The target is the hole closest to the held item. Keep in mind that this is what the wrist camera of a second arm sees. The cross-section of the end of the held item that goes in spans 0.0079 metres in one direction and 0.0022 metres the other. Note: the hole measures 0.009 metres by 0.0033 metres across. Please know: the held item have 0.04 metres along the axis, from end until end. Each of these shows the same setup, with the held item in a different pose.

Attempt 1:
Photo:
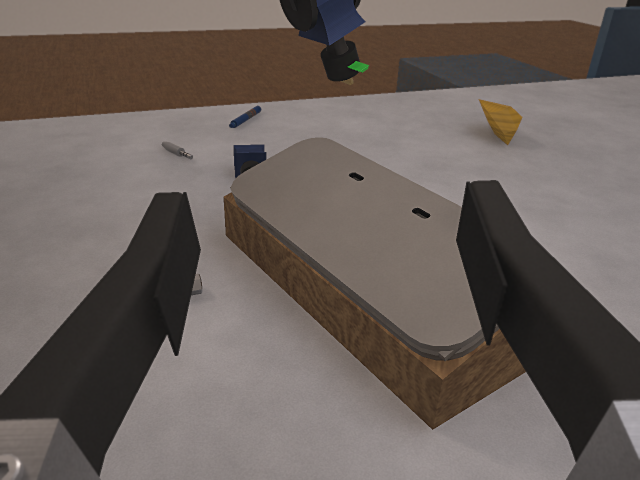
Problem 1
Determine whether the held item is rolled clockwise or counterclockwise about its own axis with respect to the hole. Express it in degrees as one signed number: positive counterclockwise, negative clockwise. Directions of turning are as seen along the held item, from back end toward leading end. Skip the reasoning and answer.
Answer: 0
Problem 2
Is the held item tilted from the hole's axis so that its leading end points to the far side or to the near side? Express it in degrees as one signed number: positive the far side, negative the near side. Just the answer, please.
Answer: 3
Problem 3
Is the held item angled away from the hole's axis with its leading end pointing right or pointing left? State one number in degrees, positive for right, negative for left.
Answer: 5
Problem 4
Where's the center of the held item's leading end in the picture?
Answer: (347, 82)
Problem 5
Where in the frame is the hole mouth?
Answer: (356, 176)
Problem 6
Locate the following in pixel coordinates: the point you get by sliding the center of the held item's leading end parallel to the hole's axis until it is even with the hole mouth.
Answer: (366, 180)
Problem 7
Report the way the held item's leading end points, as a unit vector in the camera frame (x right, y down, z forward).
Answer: [0.30, 0.68, 0.67]

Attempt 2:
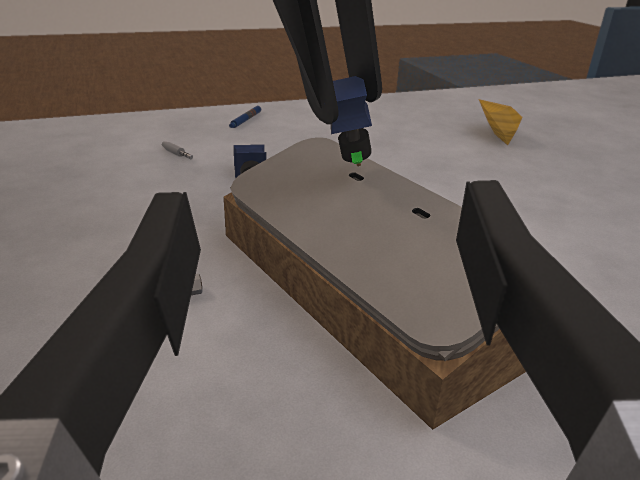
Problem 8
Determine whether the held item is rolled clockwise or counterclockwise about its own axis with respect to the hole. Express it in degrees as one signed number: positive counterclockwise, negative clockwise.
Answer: -34
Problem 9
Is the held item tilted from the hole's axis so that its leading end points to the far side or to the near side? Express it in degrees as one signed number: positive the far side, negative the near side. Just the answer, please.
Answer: 0
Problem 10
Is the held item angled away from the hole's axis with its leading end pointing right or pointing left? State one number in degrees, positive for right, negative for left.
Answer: 0
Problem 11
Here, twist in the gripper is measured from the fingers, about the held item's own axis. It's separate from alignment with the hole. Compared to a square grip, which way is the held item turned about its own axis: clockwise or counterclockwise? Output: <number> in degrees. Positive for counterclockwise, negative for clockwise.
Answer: -31
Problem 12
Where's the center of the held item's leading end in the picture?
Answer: (358, 162)
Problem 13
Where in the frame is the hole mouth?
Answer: (356, 176)
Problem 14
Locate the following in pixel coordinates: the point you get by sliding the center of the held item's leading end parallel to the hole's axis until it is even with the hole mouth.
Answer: (360, 172)
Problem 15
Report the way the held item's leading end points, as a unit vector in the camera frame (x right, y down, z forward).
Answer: [0.21, 0.75, 0.63]

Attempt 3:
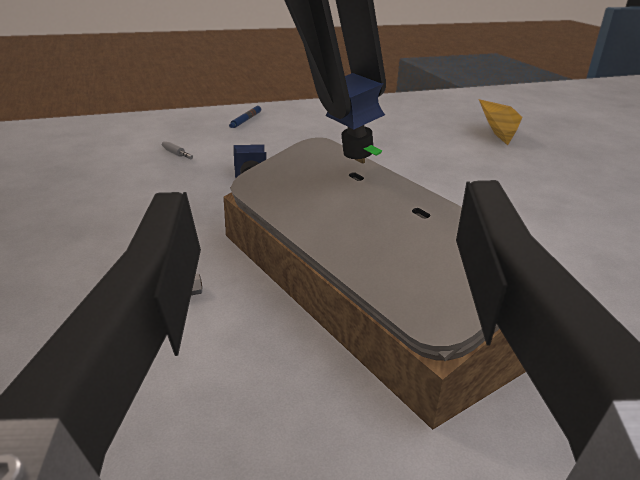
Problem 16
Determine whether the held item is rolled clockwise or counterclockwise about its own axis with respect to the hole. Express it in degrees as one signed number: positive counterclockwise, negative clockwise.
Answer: 0
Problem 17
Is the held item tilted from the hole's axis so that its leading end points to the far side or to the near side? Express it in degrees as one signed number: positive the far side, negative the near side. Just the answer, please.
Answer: -2
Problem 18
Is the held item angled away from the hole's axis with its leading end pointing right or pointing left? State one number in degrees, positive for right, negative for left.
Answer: -5
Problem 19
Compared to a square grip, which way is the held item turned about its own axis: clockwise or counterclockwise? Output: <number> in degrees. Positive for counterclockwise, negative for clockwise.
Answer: 0
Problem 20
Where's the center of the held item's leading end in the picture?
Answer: (359, 160)
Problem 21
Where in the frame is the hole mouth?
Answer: (356, 176)
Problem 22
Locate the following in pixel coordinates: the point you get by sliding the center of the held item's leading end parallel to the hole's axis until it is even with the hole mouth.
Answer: (361, 170)
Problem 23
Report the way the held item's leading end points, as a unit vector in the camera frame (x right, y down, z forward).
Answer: [0.13, 0.79, 0.60]

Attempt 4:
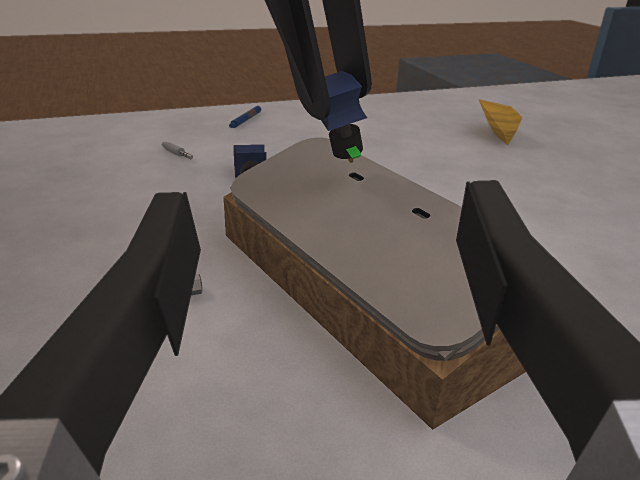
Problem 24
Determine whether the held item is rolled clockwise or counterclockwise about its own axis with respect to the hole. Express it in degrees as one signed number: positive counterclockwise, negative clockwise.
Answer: -20
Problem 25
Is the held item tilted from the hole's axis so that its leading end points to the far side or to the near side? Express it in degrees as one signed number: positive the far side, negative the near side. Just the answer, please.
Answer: 0
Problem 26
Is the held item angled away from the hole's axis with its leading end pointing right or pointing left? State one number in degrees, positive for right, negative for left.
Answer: 0
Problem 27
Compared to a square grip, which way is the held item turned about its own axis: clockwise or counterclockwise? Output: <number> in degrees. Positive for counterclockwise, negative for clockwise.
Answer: -20
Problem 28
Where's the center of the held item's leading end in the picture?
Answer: (349, 159)
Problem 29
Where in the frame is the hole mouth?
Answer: (356, 176)
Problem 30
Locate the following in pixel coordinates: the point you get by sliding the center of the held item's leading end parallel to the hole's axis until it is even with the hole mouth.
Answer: (353, 176)
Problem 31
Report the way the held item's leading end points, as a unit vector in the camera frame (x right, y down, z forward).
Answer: [0.21, 0.75, 0.63]

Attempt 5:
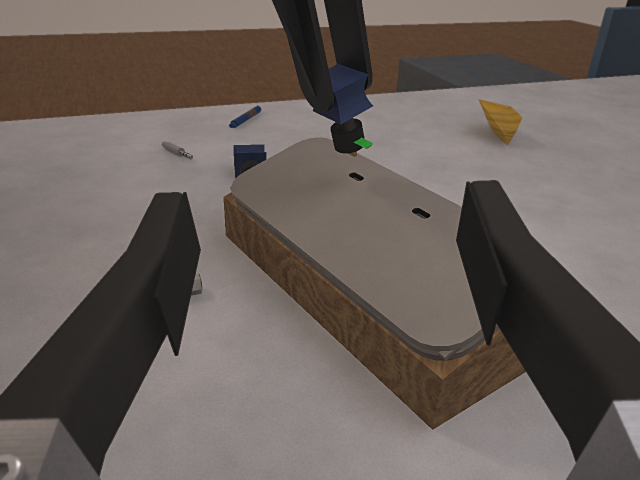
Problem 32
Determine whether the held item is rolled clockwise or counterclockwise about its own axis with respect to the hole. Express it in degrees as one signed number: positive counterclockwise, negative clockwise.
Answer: 0
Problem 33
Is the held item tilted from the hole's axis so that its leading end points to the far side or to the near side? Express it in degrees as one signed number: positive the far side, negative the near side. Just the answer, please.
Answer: 0
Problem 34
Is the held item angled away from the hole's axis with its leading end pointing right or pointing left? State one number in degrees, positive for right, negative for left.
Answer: 0
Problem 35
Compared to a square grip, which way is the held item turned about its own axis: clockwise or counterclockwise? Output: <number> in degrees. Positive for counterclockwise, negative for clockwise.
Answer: 0
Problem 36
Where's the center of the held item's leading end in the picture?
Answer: (351, 153)
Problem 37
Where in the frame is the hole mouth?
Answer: (356, 176)
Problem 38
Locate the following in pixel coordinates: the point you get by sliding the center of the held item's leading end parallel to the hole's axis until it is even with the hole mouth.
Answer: (356, 176)
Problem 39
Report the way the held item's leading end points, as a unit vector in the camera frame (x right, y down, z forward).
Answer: [0.21, 0.75, 0.63]

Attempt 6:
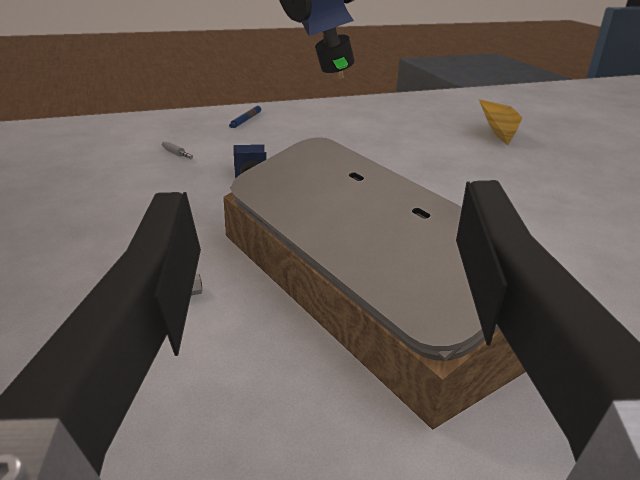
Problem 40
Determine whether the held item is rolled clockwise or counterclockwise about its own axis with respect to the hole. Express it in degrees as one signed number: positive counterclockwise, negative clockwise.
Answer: -25
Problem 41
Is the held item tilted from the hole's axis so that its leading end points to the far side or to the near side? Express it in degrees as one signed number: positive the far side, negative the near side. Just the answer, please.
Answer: -1
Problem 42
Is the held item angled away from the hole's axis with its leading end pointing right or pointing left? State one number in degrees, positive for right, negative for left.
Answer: 3
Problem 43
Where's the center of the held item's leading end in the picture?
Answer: (340, 75)
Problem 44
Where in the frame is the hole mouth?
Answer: (356, 176)
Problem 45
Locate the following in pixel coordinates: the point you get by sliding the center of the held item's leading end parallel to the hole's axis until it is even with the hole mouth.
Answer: (360, 175)
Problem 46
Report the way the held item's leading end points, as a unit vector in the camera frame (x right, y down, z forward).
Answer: [0.26, 0.74, 0.62]

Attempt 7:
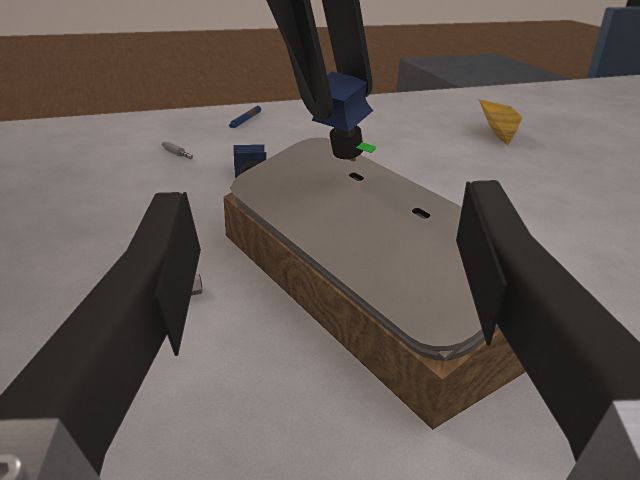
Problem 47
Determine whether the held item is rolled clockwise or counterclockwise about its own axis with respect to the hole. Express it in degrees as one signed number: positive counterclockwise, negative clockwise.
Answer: 14
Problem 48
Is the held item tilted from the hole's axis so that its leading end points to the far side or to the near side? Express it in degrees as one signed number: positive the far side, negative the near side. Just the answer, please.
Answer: 3
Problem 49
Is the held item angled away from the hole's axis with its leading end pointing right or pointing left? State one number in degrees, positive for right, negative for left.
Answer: -2
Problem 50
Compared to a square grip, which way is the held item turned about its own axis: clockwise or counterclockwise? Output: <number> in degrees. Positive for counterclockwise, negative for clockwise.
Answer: 14
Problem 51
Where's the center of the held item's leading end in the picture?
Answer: (349, 158)
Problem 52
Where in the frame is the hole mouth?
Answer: (356, 176)
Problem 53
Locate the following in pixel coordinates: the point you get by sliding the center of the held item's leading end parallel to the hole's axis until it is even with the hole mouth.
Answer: (353, 175)
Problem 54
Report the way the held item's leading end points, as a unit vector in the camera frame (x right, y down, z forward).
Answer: [0.17, 0.71, 0.68]

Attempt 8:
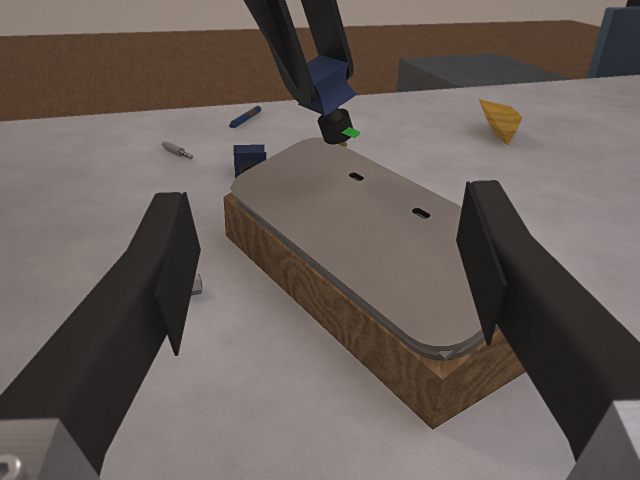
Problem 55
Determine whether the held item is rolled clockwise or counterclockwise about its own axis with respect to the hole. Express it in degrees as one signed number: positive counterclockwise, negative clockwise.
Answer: 0
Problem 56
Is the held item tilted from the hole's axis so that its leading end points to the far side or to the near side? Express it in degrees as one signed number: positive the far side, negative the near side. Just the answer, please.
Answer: 1
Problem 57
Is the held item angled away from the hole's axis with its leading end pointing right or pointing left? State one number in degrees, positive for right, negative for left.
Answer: 5
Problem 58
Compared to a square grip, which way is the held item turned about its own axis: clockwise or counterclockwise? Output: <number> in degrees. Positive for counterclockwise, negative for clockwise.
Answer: 0
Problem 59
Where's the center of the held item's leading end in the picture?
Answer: (341, 144)
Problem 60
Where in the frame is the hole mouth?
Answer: (356, 176)
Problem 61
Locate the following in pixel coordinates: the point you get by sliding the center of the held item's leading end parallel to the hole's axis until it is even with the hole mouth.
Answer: (348, 175)
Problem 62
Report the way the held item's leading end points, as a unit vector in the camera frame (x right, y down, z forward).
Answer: [0.30, 0.72, 0.63]
